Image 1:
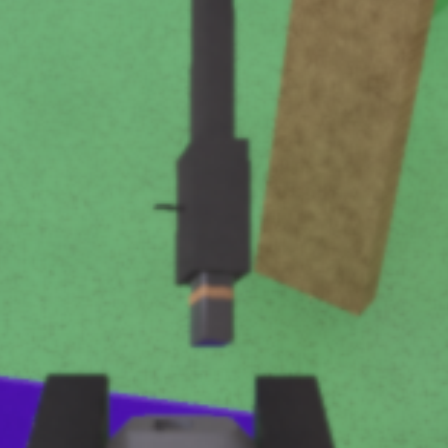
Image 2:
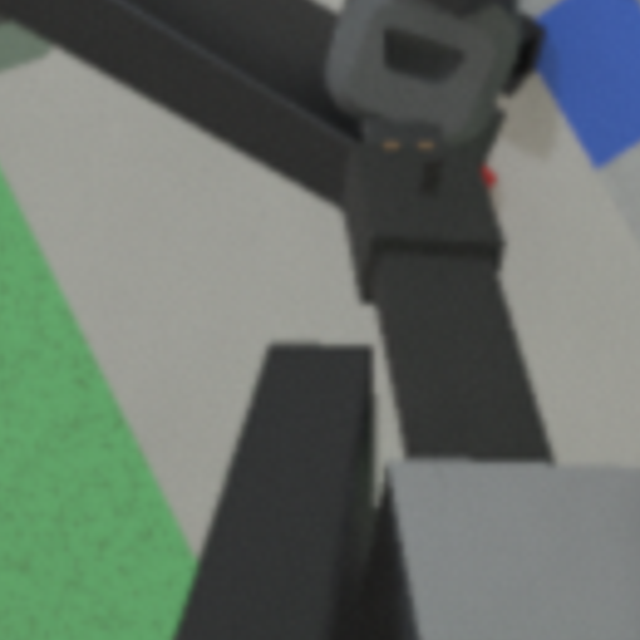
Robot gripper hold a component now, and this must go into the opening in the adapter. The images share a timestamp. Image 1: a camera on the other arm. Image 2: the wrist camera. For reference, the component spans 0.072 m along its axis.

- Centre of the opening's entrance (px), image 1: [172, 424]
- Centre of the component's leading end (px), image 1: [212, 344]
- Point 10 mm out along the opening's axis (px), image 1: [173, 329]
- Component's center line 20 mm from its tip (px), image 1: [212, 164]
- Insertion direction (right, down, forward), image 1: [-0.01, 0.99, -0.10]
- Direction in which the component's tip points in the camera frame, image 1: [0.00, 0.96, -0.30]
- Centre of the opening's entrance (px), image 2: [419, 58]
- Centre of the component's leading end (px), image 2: [398, 137]
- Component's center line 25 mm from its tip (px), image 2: [438, 297]
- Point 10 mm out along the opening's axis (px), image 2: [413, 104]
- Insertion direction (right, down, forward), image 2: [0.00, -0.32, 0.95]
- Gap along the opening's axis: 8 mm
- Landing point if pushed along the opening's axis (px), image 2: [404, 97]
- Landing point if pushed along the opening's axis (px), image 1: [211, 424]
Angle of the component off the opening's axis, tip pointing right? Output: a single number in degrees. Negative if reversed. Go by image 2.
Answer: -11.3
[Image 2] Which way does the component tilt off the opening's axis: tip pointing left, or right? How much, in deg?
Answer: 11.3° left
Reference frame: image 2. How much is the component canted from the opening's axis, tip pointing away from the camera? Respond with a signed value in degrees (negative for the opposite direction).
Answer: -2.3
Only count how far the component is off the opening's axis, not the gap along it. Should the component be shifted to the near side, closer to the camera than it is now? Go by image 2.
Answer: Yes
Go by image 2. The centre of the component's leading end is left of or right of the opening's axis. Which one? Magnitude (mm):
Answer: 1 mm left
